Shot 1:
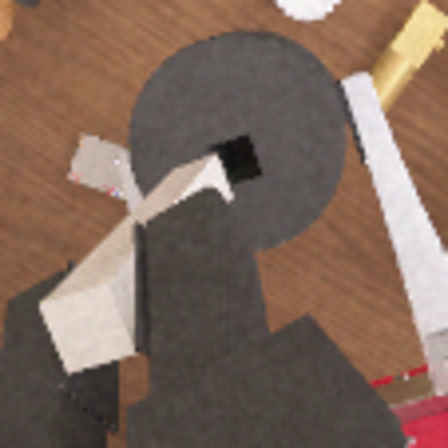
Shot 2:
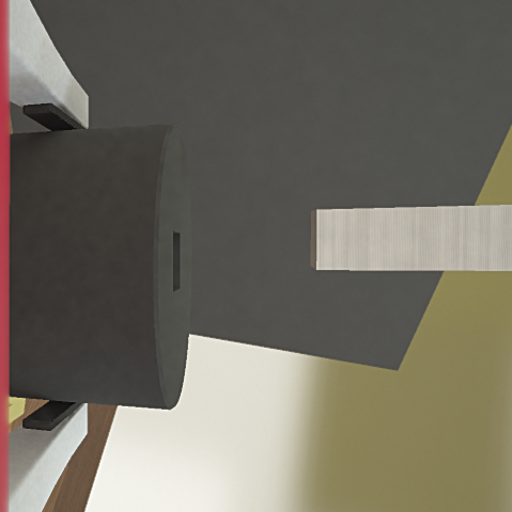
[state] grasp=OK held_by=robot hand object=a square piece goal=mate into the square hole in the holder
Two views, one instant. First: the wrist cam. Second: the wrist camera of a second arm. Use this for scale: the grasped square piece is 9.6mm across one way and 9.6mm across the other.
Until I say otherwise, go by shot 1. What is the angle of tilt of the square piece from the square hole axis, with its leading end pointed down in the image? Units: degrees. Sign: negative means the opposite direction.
-1

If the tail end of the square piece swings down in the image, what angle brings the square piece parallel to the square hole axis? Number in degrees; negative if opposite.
-1

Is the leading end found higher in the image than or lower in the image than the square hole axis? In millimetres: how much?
0.8 mm lower

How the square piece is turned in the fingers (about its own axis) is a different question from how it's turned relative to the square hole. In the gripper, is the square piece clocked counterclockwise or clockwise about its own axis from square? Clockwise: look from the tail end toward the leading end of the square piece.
Clockwise
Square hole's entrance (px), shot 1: (235, 161)
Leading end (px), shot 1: (203, 182)
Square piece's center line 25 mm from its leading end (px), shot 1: (181, 211)
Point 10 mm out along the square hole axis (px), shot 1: (229, 169)
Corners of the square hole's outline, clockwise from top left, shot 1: (207, 146), (249, 133), (263, 175), (221, 188)
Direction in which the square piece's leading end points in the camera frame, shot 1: [0.25, -0.05, 0.97]
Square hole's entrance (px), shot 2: (176, 261)
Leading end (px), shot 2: (313, 239)
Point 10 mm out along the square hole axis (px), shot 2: (235, 261)
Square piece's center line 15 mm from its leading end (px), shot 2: (415, 238)
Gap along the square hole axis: 22.6 mm
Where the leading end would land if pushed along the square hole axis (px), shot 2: (177, 239)
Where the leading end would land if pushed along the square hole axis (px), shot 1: (219, 163)
